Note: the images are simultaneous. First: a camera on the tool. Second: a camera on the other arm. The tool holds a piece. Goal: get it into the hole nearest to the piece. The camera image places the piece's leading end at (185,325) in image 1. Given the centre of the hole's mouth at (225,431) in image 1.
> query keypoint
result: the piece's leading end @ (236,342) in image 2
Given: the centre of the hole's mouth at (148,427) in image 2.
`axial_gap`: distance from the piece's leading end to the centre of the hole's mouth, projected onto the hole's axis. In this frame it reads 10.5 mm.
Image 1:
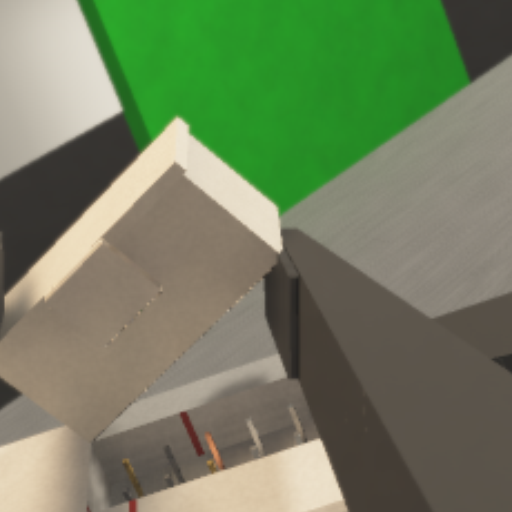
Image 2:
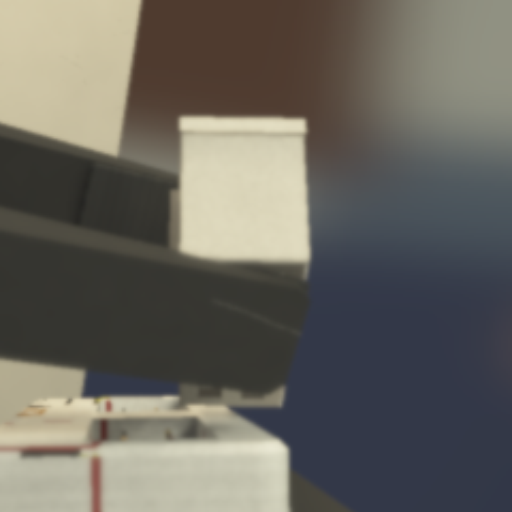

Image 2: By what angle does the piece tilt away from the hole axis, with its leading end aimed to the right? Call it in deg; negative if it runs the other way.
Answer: -1.2
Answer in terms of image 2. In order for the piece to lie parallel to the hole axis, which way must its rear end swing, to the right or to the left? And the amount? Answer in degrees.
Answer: left, 1.2°
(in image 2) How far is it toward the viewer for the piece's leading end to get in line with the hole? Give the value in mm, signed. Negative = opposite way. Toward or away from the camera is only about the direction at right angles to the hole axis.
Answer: 2.0
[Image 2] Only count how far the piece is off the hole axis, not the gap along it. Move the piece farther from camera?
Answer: No
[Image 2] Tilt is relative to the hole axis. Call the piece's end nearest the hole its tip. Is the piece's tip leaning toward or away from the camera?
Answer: It's leaning toward the camera.
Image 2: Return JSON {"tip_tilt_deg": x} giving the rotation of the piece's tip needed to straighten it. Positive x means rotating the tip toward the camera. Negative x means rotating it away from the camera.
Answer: {"tip_tilt_deg": -28.1}
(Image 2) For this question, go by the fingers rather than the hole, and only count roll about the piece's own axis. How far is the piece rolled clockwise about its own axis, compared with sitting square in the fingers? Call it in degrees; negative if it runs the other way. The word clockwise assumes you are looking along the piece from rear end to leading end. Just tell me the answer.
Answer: 5.5
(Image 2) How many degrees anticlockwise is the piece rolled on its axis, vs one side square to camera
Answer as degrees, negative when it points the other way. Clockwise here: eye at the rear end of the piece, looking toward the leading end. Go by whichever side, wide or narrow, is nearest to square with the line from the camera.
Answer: 3.1
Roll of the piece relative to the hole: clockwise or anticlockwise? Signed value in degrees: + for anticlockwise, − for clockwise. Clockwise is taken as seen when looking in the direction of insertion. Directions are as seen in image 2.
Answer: -2.5
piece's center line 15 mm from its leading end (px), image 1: (104,260)
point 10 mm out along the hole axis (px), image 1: (200,372)
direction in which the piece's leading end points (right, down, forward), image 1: [0.75, 0.63, 0.20]
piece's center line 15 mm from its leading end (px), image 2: (235,243)
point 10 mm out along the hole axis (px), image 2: (146,347)
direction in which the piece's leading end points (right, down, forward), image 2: [-0.01, 0.86, -0.50]
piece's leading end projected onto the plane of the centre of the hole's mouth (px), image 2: (238,424)
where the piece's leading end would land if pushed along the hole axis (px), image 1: (211,384)
